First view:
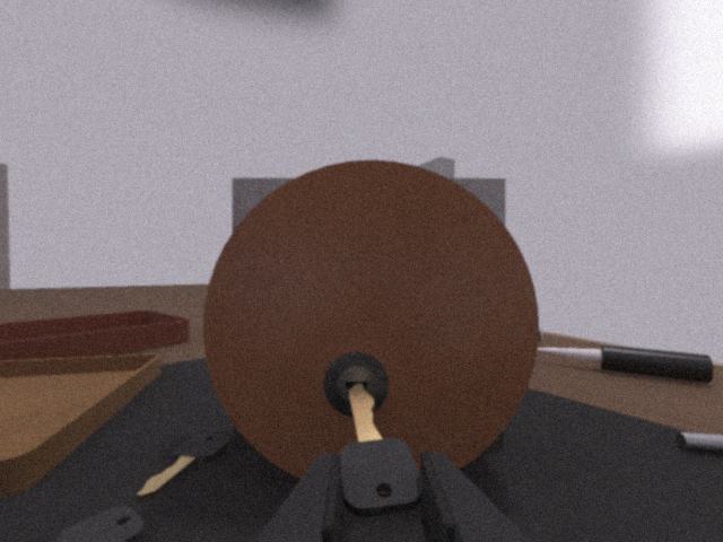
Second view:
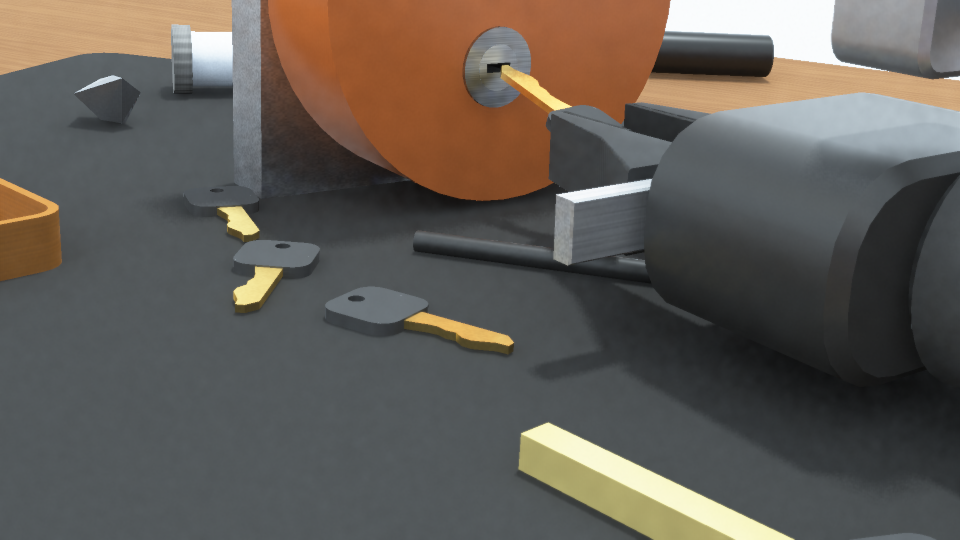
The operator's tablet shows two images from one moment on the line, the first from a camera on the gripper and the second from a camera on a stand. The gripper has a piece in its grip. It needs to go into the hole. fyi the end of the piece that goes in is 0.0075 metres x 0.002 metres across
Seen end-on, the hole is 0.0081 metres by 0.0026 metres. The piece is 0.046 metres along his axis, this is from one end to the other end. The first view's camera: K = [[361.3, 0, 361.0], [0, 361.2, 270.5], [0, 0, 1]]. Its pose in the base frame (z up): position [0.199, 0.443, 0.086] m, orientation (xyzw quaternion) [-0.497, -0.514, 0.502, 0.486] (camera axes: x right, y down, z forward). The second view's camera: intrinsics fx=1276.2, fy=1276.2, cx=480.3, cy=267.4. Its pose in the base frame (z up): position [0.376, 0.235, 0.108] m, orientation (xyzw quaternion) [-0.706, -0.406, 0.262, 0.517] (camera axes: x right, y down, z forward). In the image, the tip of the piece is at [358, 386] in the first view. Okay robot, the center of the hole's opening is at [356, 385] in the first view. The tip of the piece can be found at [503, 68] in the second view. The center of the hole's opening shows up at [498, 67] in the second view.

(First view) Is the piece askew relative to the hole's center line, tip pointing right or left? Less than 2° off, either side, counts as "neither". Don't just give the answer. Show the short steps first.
Tip at [358, 386]
30 mm back along its center line: [374, 456]
If it were straight, that would be at [358, 424]
The difference has a component of 17.6 px right
At about 3.69 px/mm, that's 17.6 / 3.69 = 4.8 mm
Its tail end leans asin(4.8 / 30) = 9° that way, so its tip points left
Answer: left

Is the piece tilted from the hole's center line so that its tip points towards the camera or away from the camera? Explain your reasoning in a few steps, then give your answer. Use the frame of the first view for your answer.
Tip at [358, 386]
30 mm back along its center line: [374, 456]
If it were straight, that would be at [358, 424]
The difference has a component of 34.3 px away from the camera
At about 3.65 px/mm, that's 34.3 / 3.65 = 9.4 mm
Its tail end leans asin(9.4 / 30) = 18° that way, so its tip points towards the camera
Answer: towards
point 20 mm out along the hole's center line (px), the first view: [355, 407]
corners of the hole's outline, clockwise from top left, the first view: [344, 381], [367, 381], [367, 388], [344, 388]
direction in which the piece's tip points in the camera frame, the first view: [-0.16, -0.34, 0.93]
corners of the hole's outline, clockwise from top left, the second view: [487, 63], [510, 62], [509, 71], [486, 73]
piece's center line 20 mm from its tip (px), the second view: [550, 102]
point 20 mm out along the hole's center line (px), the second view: [540, 80]
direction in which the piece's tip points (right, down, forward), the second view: [-0.64, -0.55, 0.53]
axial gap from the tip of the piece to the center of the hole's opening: 1.5 mm
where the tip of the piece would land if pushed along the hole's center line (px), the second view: [500, 67]
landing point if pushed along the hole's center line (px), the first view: [358, 385]
